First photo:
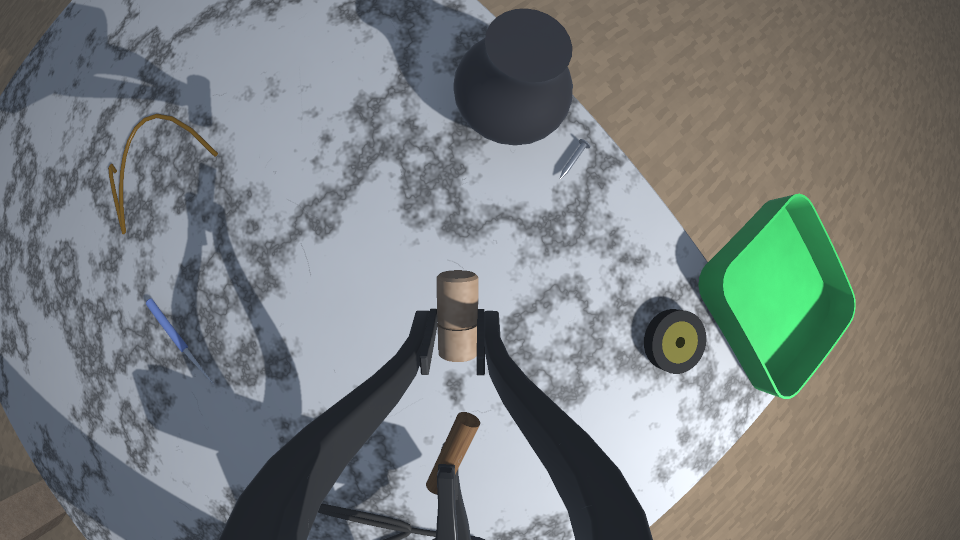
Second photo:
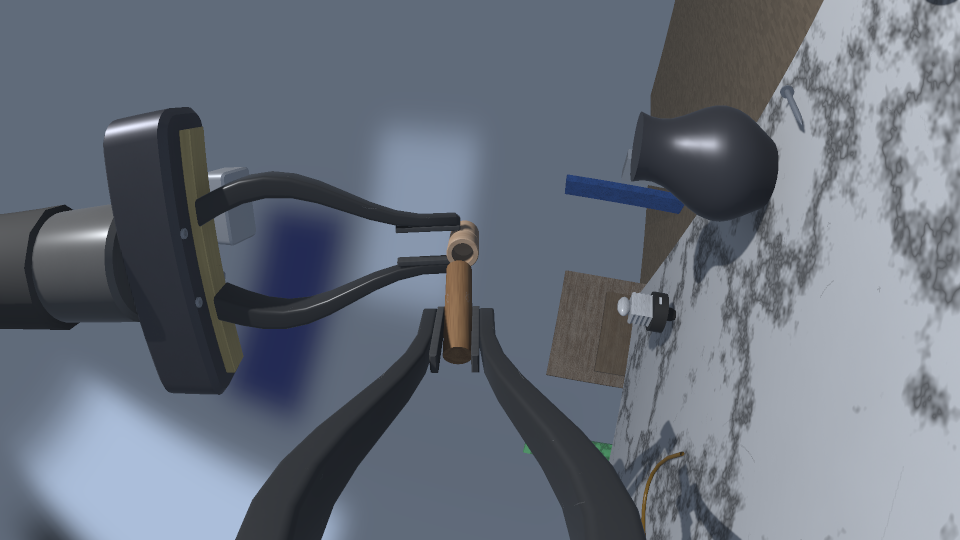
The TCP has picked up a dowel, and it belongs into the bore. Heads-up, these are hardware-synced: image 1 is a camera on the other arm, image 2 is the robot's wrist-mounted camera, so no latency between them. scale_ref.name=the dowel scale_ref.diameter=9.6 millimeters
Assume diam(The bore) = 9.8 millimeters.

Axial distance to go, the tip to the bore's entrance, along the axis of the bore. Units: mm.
28 mm

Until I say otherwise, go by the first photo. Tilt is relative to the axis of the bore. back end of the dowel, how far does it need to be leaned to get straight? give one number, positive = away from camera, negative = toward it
-3°

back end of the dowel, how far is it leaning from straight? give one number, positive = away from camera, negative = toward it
+3°

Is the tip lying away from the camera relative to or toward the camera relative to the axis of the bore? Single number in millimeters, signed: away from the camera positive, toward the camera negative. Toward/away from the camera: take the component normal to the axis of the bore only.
0

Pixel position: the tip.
(468, 419)

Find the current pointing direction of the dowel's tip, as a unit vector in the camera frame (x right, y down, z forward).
[0.37, -0.90, -0.23]

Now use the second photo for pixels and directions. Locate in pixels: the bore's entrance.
(462, 253)

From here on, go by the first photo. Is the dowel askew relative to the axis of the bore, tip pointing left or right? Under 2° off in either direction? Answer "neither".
right

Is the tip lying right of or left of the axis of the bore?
right

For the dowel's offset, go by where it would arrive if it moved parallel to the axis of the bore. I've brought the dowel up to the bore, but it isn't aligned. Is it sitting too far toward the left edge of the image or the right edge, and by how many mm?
The right edge, 4 mm

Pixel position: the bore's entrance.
(458, 354)

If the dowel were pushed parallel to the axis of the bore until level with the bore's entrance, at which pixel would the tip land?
(468, 354)

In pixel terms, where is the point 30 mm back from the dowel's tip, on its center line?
(443, 472)

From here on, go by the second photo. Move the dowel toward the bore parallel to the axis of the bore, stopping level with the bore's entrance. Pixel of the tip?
(462, 245)

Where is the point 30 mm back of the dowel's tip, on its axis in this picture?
(458, 332)

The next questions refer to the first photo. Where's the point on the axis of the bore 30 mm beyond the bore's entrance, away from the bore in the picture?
(459, 423)

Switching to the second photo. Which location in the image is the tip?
(459, 269)

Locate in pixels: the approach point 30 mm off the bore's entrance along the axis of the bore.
(459, 280)

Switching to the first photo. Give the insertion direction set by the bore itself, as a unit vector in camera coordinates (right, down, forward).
[0.00, -0.98, -0.22]
